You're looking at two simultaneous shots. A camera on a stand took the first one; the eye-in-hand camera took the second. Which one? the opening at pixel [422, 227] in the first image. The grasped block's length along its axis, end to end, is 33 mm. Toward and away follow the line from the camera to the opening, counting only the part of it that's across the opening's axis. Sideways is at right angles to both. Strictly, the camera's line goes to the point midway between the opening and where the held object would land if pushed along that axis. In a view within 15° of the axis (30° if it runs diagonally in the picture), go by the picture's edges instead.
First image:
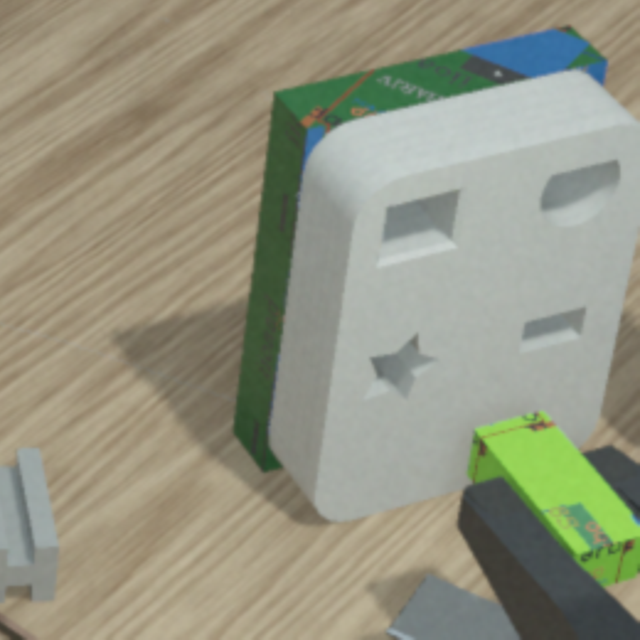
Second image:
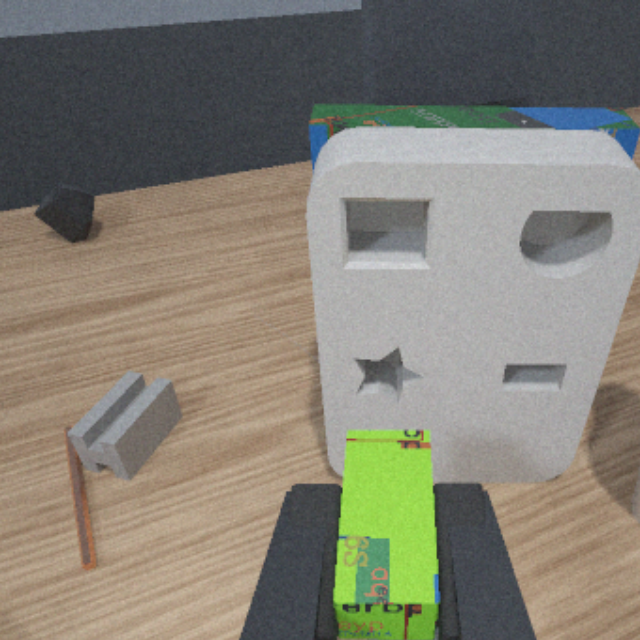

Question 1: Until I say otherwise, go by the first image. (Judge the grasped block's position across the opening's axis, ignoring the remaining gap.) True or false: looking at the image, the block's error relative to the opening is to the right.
False

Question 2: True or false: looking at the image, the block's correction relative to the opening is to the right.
True

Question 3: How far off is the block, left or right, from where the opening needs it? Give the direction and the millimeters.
14.5 mm left

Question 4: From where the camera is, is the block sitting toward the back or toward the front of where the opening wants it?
back

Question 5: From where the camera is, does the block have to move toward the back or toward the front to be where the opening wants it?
front

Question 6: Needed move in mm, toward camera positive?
19.2 mm
